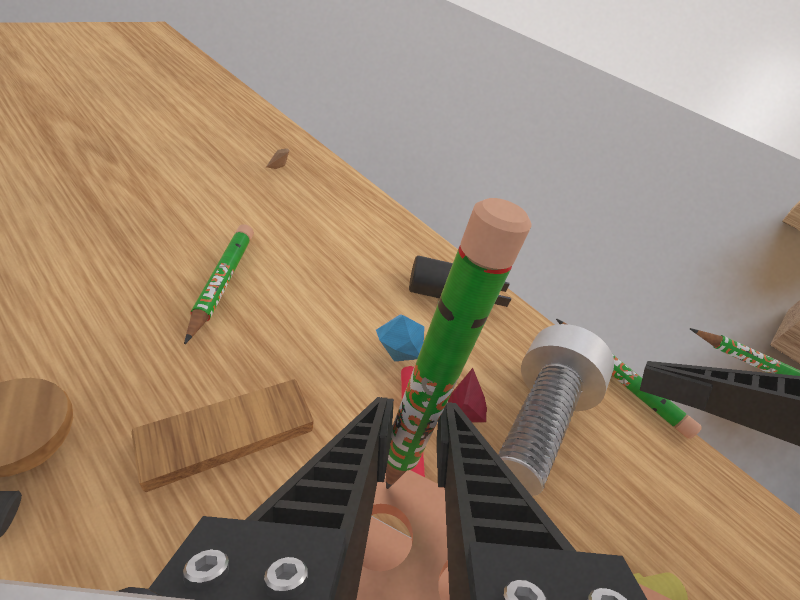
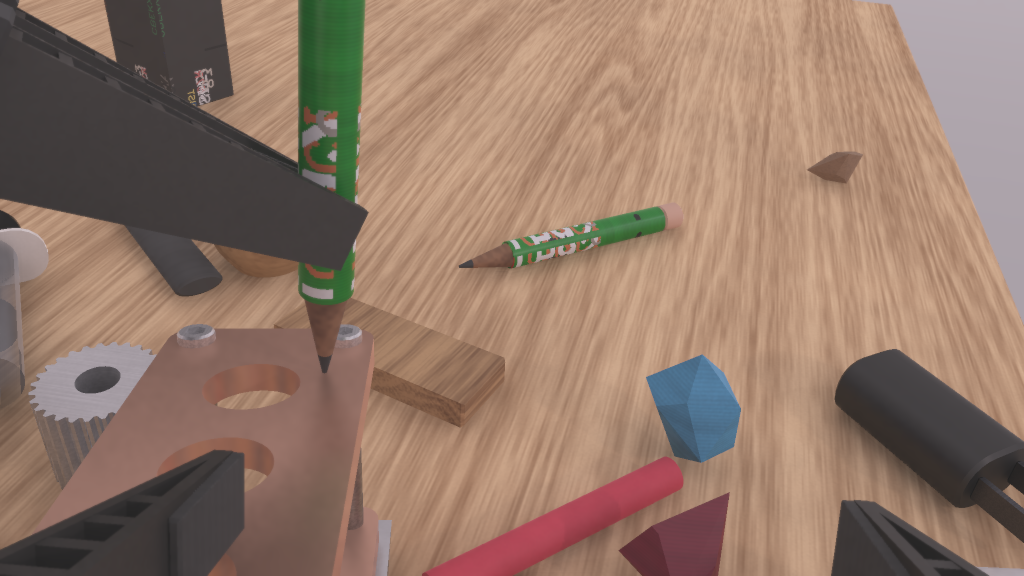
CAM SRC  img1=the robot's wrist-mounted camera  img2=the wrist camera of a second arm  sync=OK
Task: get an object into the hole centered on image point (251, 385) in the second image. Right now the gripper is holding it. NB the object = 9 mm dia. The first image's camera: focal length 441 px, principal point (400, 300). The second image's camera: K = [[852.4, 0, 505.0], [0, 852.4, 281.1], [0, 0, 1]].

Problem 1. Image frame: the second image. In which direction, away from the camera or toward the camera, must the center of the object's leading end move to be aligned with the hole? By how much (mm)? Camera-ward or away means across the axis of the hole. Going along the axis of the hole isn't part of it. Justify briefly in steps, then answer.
The second image: leading end at (324, 371), hole at (251, 385)
The first image: leading end at (387, 487), hole at (380, 535)
Let g be the gap along the axis, d the offset away from the second image's camera, and s the offset to the right in the second image
s ≈ 12.3 mm
In the second image it looks 1.0 mm out along the axis: 0.88 g + 0.47 d - 0.02 s = 1.0
In the first image it looks 2.1 mm across the axis (right is positive): -0.94 d + 0.34 s = 2.1
Solving: g = 0.2 mm, d = 2.2 mm
Answer: Toward, 2.2 mm
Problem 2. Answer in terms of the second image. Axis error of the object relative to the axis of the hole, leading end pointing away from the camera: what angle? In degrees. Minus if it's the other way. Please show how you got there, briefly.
If it were straight, the object would be seen about 63° from end-on
It's seen about 51° from end-on
Its tail end leans 63 - 51 = 12° toward the camera, so its leading end points away from the camera
Answer: 12
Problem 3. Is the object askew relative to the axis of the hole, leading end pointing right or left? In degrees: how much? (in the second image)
Left, 3 degrees
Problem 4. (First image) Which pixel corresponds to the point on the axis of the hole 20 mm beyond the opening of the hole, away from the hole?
(379, 495)
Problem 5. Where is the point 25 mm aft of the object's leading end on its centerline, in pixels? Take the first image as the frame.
(409, 436)
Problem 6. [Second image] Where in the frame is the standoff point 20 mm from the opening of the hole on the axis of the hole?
(242, 275)
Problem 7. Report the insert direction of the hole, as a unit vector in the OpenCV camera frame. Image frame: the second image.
[-0.03, 0.93, 0.37]
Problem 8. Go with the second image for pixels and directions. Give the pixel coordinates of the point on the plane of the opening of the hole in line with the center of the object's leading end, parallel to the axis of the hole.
(324, 372)
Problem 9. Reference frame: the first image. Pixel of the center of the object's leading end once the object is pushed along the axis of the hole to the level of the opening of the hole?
(387, 487)
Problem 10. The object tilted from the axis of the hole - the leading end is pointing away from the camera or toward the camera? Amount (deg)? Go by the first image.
Away, 1 degree
